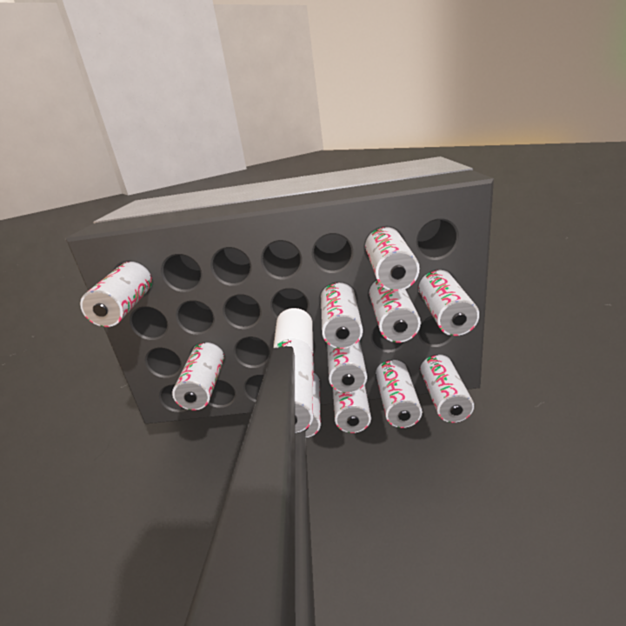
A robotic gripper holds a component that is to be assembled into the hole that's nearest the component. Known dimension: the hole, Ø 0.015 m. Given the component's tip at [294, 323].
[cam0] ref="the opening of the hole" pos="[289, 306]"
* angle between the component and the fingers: 6 degrees
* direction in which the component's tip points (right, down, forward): [-0.01, -0.54, 0.84]
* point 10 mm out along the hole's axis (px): [288, 317]

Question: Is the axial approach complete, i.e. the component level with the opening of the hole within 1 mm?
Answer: no
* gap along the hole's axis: 8.9 mm
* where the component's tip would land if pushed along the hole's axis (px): [295, 313]

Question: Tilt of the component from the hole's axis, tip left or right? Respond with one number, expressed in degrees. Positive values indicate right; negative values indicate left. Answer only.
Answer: -1

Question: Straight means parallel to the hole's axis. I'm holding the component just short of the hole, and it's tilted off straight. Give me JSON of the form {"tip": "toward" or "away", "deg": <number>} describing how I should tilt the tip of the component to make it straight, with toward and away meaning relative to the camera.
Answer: {"tip": "away", "deg": 6}

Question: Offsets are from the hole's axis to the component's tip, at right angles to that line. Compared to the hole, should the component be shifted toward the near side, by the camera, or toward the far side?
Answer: Toward the near side, 3.0 mm.

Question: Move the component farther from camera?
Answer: No
